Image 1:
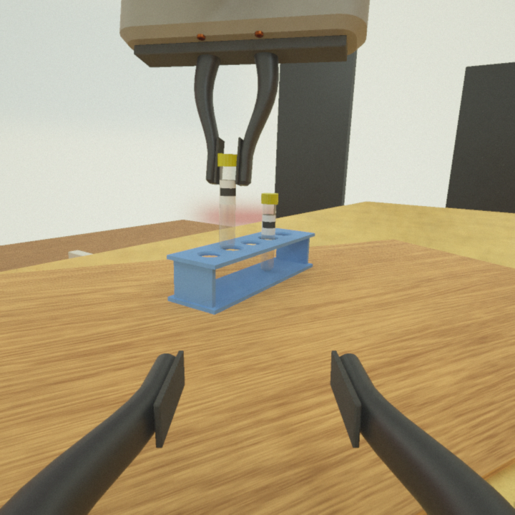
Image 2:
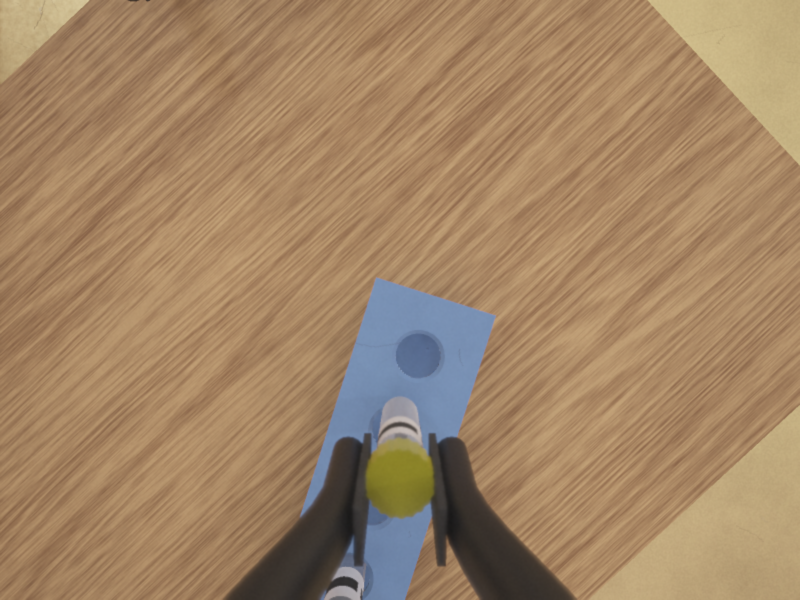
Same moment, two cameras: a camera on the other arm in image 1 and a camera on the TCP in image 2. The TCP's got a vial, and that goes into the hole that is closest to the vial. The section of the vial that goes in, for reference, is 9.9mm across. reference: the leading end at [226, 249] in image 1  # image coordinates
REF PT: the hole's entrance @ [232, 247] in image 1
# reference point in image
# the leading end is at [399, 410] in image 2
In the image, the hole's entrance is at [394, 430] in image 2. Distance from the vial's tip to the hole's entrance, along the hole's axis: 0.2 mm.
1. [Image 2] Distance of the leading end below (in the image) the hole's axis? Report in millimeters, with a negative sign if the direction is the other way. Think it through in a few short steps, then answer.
Leading end at [399, 410], hole at [394, 430]
Gap along the axis ≈ 0.2 mm
Pushed straight in, it lands at [399, 410]
Its miss has a component of 20.2 px up in the image
Scale that way ≈ 3.48 px/mm
Offset = 20.2 / 3.48 = 5.8 mm
Answer: -5.8
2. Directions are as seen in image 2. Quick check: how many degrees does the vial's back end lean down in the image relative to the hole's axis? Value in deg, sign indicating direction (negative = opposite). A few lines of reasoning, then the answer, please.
Leading end at [399, 410]
50 mm back along its center line: [399, 468]
If it were straight, that would be at [399, 468]
The difference has a component of 0.0 px up in the image
At about 5.21 px/mm, that's 0.0 / 5.21 = 0.0 mm
Its back end leans asin(0.0 / 50) = 0° that way
Answer: 0
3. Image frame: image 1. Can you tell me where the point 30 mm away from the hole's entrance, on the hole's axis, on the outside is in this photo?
[233, 201]
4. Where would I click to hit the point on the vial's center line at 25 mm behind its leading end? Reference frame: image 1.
[227, 209]
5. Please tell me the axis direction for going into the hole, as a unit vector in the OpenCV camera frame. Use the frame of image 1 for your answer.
[-0.03, 0.97, 0.23]
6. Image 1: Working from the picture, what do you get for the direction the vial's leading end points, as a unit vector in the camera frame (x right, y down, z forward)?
[-0.03, 0.97, 0.23]
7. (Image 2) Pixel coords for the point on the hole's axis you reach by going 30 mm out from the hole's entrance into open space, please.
[393, 464]
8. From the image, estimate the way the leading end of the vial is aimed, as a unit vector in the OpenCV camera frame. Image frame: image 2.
[0.00, -0.01, 1.00]
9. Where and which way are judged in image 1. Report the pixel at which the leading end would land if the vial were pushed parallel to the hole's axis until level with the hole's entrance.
[226, 249]
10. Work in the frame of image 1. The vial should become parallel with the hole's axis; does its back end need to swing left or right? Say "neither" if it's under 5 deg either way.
neither
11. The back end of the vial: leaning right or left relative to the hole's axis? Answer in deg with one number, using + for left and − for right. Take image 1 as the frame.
0
